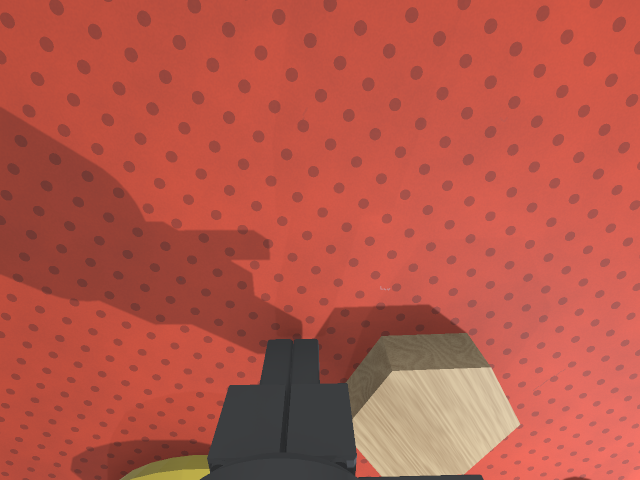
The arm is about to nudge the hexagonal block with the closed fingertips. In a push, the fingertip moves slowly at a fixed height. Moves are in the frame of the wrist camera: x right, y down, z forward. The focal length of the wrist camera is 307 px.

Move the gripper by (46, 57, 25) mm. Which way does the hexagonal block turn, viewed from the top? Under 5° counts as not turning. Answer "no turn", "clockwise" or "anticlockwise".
anticlockwise
